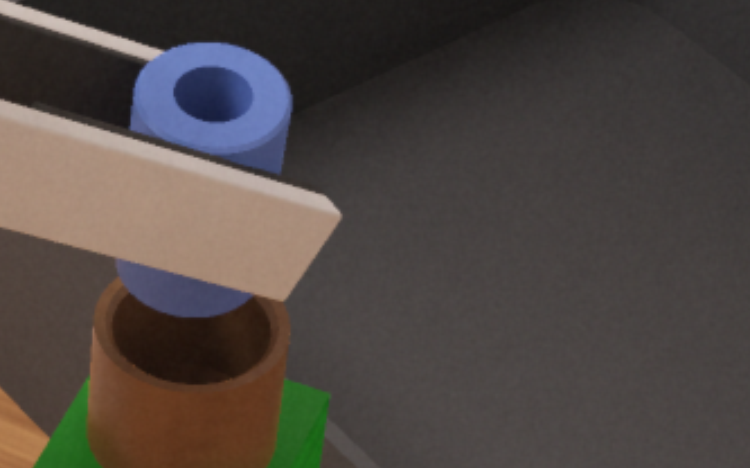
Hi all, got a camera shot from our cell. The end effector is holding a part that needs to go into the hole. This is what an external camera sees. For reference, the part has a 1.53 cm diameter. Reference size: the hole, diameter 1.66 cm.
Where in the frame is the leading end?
(189, 261)
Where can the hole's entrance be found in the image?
(191, 323)
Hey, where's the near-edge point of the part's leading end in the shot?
(184, 317)
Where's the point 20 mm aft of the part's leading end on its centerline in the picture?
(209, 123)
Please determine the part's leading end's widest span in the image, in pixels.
149 px
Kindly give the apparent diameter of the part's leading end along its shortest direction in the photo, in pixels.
108 px
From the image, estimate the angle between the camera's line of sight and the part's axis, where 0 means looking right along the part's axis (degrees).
43.0°
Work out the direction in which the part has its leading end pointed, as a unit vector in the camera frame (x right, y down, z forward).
[0.00, 0.60, 0.80]
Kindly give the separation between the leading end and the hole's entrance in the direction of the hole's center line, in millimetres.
7.5 mm
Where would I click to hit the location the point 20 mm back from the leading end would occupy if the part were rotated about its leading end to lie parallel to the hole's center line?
(203, 112)
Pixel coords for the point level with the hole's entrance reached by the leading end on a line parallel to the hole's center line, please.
(184, 314)
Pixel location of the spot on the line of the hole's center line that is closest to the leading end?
(196, 270)
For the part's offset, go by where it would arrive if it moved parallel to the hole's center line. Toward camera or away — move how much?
1.2 mm toward the camera.
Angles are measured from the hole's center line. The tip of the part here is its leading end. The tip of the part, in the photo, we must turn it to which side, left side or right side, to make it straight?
right
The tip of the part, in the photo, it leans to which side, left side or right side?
left
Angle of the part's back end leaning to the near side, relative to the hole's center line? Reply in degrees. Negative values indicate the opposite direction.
+4.3
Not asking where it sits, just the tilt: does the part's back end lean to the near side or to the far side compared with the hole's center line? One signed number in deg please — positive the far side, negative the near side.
-4.3
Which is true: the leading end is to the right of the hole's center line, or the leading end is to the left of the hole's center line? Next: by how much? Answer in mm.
Left, 0.8 mm
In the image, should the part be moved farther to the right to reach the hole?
Yes
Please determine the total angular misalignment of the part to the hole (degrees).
4.6°
